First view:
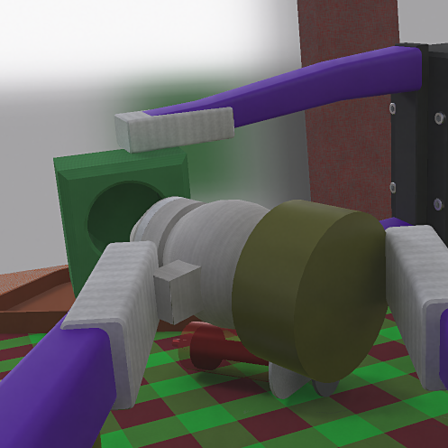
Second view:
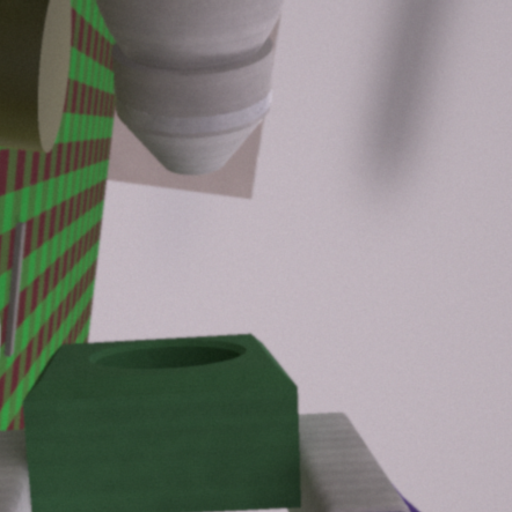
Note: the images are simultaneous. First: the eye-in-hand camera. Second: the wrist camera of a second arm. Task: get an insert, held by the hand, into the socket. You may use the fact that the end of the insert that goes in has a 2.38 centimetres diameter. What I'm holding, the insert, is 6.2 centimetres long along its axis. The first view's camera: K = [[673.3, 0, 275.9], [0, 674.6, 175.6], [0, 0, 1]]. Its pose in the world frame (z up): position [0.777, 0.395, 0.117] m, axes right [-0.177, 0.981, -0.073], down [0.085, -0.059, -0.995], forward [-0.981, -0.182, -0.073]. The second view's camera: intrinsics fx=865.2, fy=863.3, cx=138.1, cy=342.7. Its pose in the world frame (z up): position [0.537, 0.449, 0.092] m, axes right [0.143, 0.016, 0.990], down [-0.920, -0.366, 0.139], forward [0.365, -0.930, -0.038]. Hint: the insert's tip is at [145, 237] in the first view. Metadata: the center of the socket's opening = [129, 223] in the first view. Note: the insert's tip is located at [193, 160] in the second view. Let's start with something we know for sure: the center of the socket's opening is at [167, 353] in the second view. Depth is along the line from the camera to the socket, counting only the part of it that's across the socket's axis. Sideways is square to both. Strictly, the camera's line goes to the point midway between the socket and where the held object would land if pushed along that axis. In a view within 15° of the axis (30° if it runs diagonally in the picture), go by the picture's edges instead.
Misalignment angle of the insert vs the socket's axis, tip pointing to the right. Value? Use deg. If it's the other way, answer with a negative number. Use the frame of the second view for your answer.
-1

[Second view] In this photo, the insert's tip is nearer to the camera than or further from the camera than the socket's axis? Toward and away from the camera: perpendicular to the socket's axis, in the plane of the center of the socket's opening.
Further

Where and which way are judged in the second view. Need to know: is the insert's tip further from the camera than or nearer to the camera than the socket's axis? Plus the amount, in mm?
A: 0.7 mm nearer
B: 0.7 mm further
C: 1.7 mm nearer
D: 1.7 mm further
B

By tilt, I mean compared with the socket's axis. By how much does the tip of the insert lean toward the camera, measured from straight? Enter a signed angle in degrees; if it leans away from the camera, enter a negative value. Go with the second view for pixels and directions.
-28°

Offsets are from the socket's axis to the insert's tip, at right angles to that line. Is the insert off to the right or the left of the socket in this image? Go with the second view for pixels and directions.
The right

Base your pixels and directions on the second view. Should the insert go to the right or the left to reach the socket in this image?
The left
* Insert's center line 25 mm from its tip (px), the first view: [215, 257]
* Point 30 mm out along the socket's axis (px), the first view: [149, 257]
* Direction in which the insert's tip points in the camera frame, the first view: [-0.76, -0.13, 0.63]
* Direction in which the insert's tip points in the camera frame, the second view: [0.05, 0.79, 0.61]
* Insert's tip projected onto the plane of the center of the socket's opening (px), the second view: [202, 350]
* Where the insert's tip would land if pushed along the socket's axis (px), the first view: [125, 204]
